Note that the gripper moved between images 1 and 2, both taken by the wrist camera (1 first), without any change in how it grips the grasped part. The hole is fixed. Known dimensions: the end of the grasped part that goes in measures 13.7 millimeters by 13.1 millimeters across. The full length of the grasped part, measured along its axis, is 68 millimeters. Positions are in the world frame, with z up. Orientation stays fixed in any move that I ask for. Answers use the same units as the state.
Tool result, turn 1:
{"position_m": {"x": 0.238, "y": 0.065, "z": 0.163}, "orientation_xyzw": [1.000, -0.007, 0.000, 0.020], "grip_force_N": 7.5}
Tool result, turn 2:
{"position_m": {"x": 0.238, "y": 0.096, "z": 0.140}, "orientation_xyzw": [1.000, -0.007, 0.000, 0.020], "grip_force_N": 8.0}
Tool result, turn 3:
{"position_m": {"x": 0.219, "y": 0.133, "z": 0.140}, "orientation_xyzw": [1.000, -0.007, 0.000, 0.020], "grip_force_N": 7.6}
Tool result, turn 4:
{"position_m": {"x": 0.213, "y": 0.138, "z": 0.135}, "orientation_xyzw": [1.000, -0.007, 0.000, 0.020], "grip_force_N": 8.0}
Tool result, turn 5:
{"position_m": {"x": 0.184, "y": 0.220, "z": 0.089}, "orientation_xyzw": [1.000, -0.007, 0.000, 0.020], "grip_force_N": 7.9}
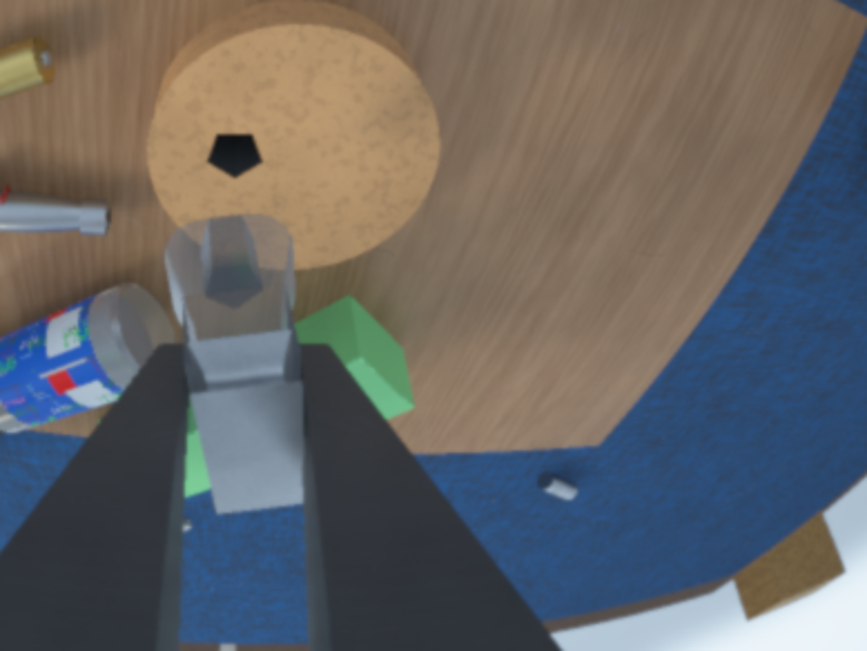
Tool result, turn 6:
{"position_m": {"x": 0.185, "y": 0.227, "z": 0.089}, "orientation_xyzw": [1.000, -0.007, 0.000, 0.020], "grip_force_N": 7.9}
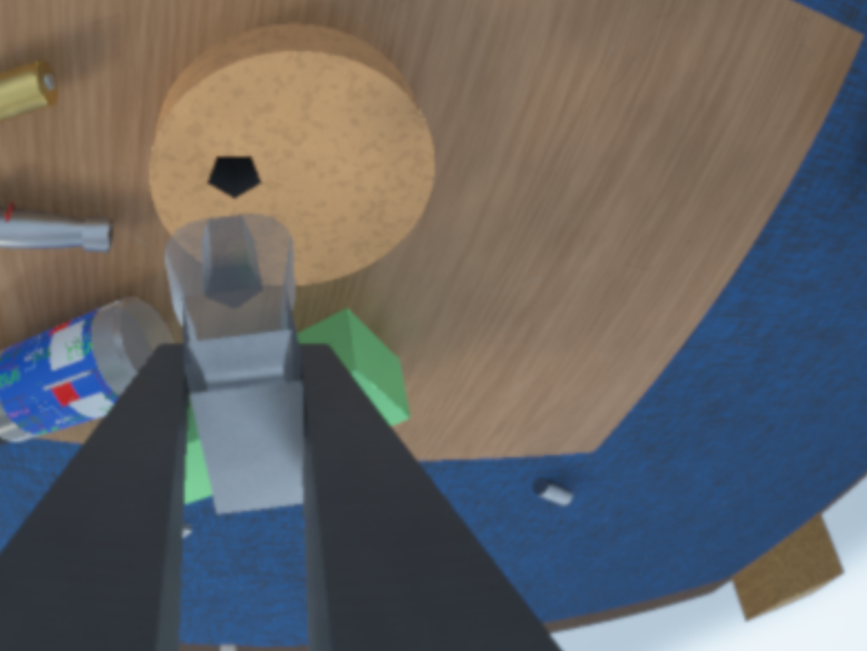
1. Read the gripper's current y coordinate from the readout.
0.227
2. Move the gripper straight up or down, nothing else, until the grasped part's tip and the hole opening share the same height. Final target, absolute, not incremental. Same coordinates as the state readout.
{"x": 0.185, "y": 0.227, "z": 0.063}
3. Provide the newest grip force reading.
7.9 N
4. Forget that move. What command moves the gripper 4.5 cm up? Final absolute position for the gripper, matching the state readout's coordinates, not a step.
{"x": 0.185, "y": 0.227, "z": 0.134}
